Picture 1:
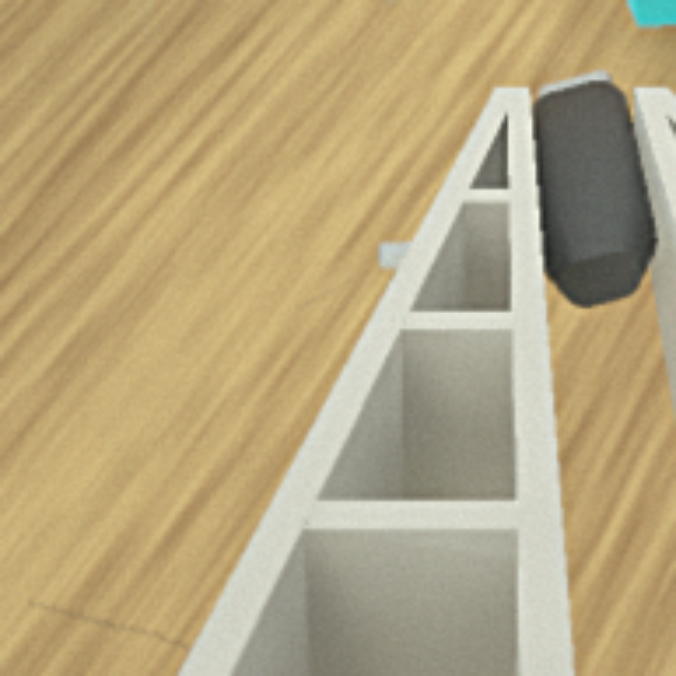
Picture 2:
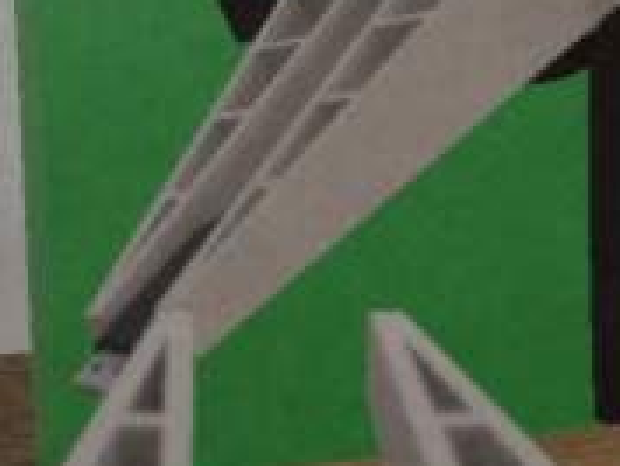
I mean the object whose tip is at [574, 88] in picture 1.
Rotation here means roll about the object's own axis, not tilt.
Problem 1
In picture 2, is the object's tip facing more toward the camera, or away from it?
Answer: toward
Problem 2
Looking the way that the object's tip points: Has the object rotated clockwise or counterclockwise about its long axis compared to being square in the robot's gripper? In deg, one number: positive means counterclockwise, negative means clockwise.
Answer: 16.6
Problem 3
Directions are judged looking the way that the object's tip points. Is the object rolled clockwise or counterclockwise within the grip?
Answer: counterclockwise
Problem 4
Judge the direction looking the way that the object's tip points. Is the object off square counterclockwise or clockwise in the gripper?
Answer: counterclockwise
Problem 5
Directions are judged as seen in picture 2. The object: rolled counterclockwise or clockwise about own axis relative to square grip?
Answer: clockwise
